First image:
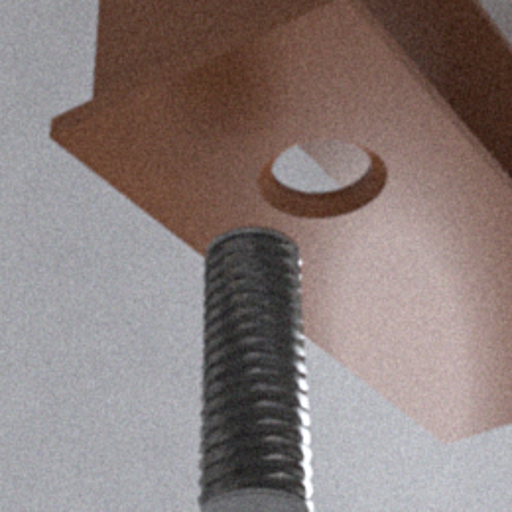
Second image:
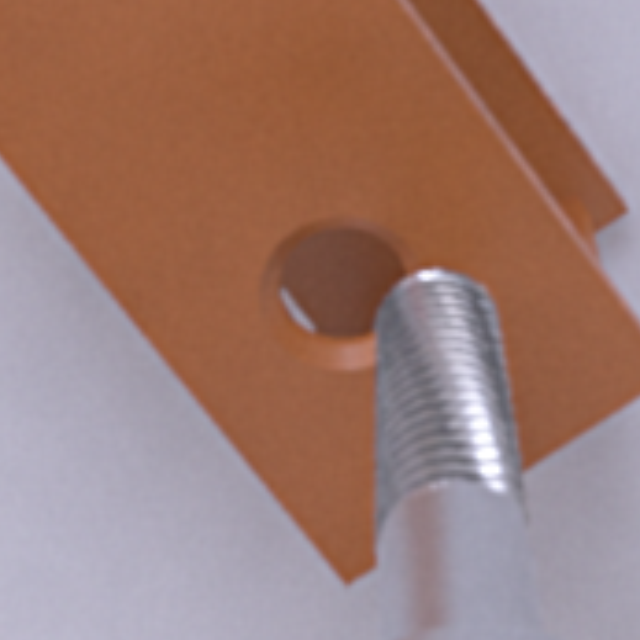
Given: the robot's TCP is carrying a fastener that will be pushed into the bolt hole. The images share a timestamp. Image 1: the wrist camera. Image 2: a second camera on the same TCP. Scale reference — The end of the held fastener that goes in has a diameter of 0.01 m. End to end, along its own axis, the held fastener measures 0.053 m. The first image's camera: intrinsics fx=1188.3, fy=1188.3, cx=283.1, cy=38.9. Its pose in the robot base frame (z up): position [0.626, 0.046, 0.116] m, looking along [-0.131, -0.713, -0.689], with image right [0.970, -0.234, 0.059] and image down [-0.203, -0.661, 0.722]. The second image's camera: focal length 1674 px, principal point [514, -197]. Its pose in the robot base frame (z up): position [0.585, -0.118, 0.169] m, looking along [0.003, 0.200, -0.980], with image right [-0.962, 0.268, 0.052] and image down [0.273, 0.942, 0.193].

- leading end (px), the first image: [252, 251]
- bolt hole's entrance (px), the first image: [322, 180]
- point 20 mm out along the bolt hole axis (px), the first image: [339, 350]
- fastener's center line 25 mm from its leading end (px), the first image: [254, 491]
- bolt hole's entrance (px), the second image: [342, 294]
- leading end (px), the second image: [437, 325]
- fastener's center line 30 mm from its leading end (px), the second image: [456, 578]
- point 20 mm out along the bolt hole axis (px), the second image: [329, 428]
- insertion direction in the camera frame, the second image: [-0.05, -0.19, 0.98]
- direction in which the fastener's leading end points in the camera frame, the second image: [-0.08, -0.21, 0.97]
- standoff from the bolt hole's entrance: 8 mm
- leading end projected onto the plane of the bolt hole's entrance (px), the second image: [436, 277]
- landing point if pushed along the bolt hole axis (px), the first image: [249, 189]
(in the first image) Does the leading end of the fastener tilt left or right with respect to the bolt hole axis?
right
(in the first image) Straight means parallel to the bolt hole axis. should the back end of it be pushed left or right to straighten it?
right
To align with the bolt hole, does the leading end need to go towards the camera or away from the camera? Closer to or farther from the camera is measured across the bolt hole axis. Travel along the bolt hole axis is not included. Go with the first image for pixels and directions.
towards
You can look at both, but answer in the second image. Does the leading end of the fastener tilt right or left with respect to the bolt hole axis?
left
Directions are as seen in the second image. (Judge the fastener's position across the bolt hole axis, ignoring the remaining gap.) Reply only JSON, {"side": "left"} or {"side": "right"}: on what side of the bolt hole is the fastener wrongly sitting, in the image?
{"side": "right"}
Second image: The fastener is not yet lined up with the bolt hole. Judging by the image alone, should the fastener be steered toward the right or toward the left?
Toward the left
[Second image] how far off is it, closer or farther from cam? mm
closer, 2 mm
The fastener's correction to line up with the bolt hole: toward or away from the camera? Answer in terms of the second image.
Away
